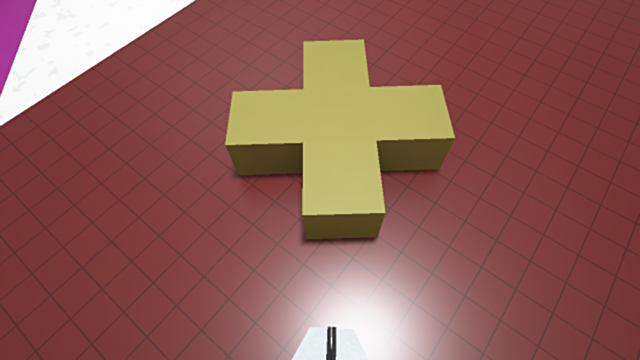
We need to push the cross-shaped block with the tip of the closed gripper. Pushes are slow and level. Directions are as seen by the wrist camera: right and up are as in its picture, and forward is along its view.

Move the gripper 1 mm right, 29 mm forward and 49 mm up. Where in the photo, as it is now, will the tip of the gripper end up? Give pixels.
(332, 172)

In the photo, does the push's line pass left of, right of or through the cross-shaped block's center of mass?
Through it

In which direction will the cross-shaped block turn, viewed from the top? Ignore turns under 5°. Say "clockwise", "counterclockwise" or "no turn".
no turn
